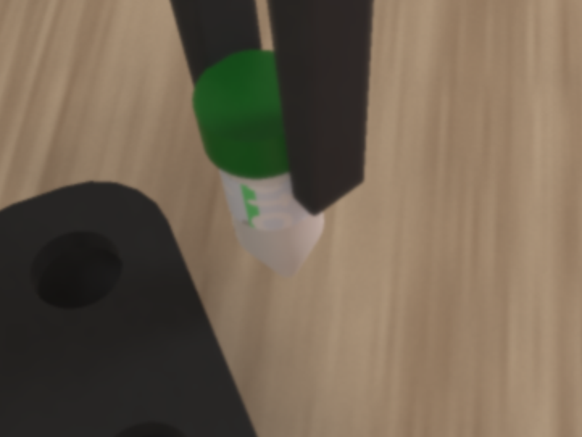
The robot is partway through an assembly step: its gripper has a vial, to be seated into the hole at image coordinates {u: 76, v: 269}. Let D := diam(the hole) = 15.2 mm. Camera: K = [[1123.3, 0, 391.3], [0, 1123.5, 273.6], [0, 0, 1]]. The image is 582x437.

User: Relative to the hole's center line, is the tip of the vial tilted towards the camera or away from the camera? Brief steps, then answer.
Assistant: If it were straight, the vial would be seen about 32° from end-on
It's seen about 35° from end-on
Its top leans 35 - 32 = 3° away from the camera, so its tip points towards the camera
Final answer: towards

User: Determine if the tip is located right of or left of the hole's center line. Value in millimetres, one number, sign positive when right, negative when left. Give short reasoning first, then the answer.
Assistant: Tip at x=288, y=268, hole at x=76, y=269
Gap along the axis ≈ 4.5 mm
Pushed straight in, it lands at x=290, y=282
Its miss has a component of 200.8 px right
Scale that way ≈ 6.13 px/mm
Offset = 200.8 / 6.13 = 32.8 mm
Final answer: 32.8

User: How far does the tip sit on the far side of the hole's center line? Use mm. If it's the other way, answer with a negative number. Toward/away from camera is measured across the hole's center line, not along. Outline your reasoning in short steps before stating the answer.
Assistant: Tip at x=288, y=268, hole at x=76, y=269
Gap along the axis ≈ 4.5 mm
Pushed straight in, it lands at x=290, y=282
Its miss has a component of 73.2 px towards the camera
Scale that way ≈ 5.08 px/mm
Offset = 73.2 / 5.08 = 14.4 mm
Final answer: -14.4

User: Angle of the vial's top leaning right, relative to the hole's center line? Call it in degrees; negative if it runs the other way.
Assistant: -1
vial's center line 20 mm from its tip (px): x=273, y=192
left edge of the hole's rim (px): x=30, y=282
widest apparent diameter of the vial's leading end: 21 px
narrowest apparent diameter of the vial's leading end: 17 px
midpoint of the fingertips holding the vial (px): x=280, y=149
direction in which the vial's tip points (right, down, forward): [0.03, 0.55, 0.83]
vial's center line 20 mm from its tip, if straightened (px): x=277, y=197
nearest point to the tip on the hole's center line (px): x=69, y=254
